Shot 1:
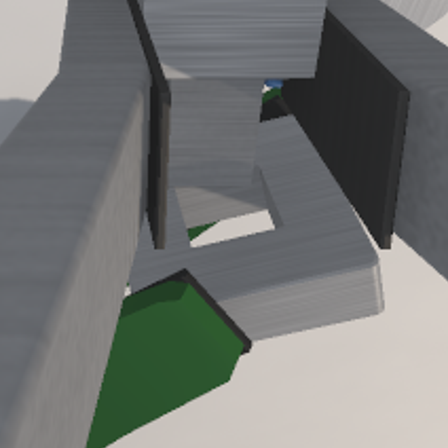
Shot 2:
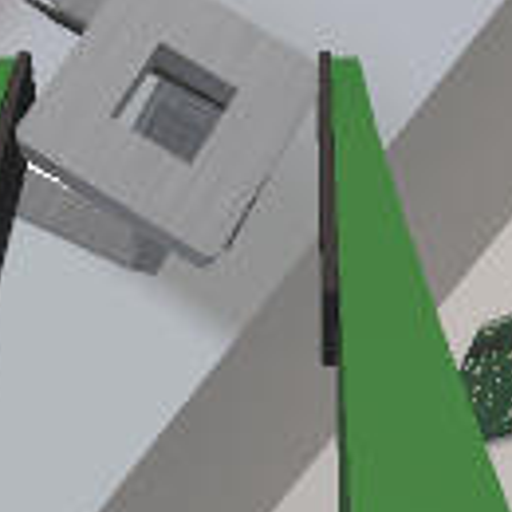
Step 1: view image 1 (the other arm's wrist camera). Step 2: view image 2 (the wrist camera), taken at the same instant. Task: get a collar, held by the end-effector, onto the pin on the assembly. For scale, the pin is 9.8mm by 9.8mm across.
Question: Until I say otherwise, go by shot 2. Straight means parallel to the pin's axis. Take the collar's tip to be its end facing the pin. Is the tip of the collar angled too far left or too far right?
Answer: Too far left
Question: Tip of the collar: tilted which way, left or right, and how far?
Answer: 9.0° to the left
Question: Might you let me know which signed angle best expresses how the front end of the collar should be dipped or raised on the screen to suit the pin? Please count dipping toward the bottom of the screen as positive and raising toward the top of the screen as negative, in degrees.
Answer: -12.0°
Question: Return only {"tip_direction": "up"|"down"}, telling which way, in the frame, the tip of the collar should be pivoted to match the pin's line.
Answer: {"tip_direction": "up"}
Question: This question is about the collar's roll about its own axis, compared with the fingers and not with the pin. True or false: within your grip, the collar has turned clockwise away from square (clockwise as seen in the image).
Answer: True
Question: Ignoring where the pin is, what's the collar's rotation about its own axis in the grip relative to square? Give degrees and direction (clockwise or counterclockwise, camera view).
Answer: 30.3° clockwise
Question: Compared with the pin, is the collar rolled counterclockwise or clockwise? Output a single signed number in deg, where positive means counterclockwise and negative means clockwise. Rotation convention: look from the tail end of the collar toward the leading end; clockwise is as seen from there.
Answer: -2.9
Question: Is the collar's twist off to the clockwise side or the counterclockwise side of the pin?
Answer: clockwise
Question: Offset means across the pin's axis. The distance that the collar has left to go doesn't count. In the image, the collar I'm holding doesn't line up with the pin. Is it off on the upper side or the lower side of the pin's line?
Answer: upper
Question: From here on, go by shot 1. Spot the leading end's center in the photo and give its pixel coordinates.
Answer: (226, 204)
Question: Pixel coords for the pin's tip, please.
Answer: (198, 166)
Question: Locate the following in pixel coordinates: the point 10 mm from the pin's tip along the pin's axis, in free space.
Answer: (192, 230)
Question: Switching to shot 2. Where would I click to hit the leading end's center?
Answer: (170, 121)
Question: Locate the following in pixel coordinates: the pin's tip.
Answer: (174, 155)
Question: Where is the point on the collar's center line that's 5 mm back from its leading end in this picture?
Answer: (173, 109)
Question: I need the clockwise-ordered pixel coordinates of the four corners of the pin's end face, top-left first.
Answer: (162, 113), (216, 143), (186, 197), (131, 168)
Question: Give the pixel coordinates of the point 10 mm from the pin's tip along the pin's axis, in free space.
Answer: (166, 150)
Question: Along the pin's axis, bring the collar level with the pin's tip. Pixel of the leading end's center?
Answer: (173, 124)
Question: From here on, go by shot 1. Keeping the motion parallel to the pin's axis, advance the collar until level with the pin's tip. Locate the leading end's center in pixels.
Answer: (229, 176)
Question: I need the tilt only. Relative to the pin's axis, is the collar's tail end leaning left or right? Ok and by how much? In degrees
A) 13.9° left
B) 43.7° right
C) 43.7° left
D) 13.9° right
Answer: D
